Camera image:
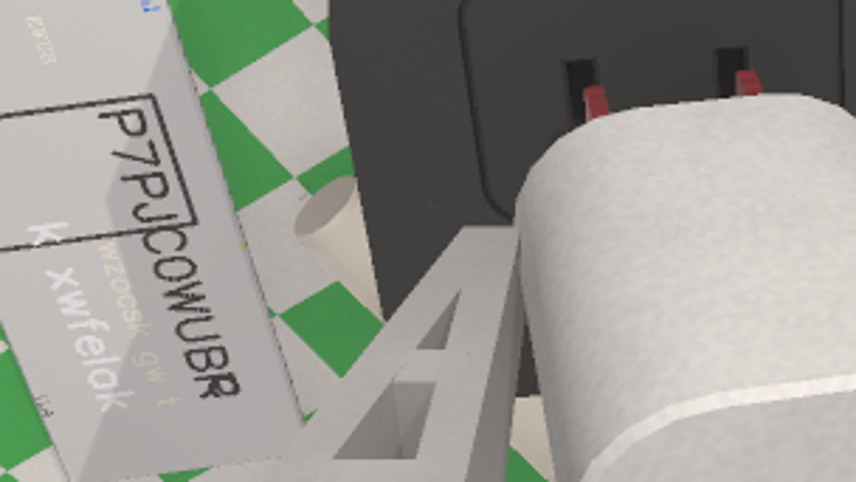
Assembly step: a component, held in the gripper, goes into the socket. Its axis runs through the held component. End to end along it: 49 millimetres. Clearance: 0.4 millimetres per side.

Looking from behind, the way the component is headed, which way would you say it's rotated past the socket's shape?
Clockwise.
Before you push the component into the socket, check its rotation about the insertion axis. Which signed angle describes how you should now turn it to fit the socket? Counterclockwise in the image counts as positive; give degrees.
+2°
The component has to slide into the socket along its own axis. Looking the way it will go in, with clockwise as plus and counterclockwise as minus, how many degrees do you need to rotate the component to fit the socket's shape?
-2°
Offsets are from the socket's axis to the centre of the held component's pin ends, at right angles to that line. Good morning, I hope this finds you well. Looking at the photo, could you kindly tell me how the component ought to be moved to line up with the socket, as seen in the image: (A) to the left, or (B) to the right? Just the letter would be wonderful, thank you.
A
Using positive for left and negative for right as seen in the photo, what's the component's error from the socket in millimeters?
-0.9 mm
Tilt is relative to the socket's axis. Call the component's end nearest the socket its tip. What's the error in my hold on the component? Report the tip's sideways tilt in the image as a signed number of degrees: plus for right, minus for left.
-7°
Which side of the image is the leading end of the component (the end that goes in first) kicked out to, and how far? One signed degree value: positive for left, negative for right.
7°
